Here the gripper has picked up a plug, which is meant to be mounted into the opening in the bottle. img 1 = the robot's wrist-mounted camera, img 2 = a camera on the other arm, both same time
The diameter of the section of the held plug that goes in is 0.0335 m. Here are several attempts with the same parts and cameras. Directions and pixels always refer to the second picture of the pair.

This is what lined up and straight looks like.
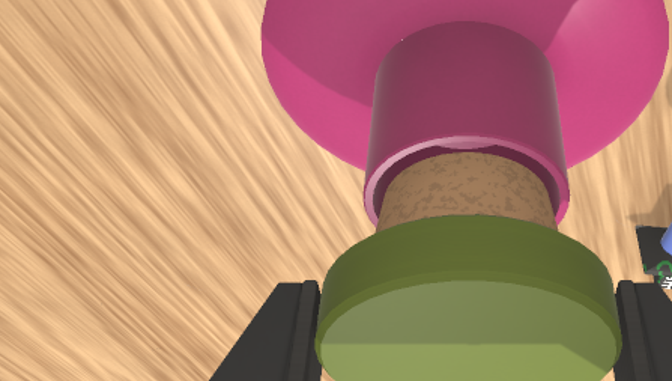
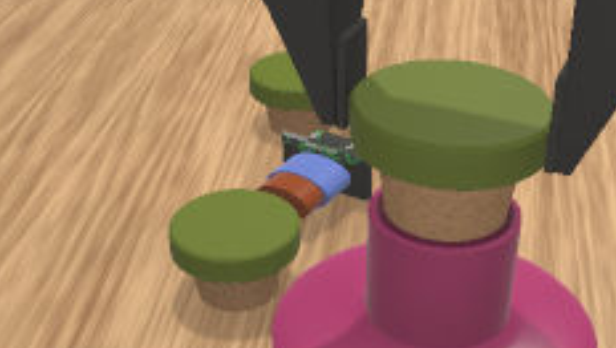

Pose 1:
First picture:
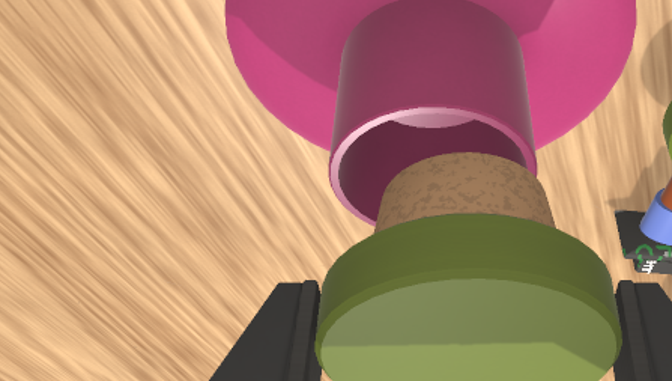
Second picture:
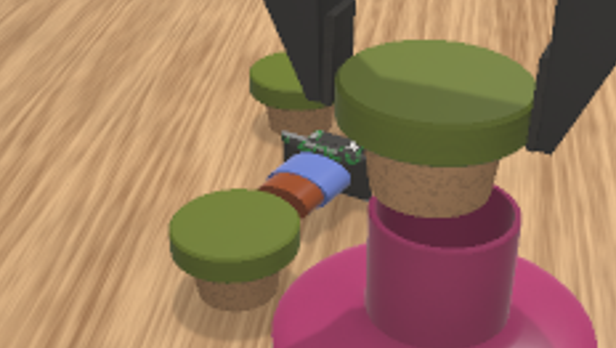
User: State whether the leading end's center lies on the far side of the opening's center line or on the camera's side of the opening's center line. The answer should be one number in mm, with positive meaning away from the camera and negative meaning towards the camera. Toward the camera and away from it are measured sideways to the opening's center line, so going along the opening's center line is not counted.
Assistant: 5.7
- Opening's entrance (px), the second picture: (445, 208)
